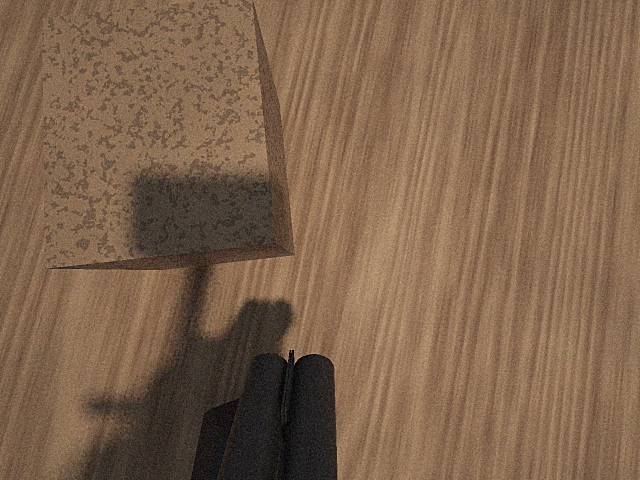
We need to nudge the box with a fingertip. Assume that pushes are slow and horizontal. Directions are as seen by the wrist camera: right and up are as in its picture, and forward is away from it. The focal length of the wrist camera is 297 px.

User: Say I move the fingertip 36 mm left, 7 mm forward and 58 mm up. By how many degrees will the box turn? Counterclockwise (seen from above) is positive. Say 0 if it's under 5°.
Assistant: 0

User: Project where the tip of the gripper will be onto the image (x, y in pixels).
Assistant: (198, 206)
